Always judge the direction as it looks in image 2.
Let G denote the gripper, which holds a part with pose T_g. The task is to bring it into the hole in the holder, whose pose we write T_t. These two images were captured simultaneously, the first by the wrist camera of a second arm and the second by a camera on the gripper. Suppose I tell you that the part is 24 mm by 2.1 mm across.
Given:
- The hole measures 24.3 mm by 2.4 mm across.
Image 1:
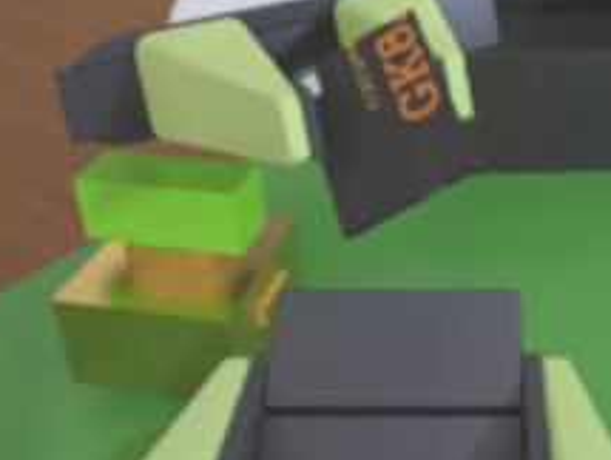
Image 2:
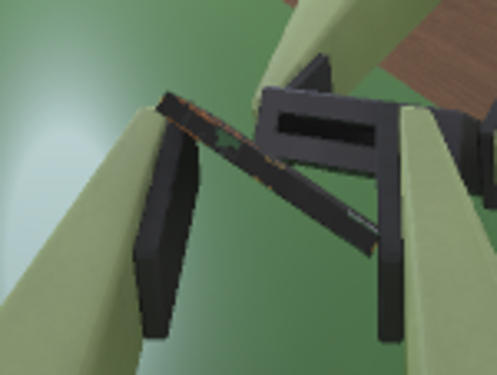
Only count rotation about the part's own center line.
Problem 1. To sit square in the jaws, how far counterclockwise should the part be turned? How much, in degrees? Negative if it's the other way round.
30
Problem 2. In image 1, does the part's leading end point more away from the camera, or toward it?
toward
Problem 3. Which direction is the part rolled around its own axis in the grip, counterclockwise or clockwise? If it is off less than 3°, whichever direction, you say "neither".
clockwise
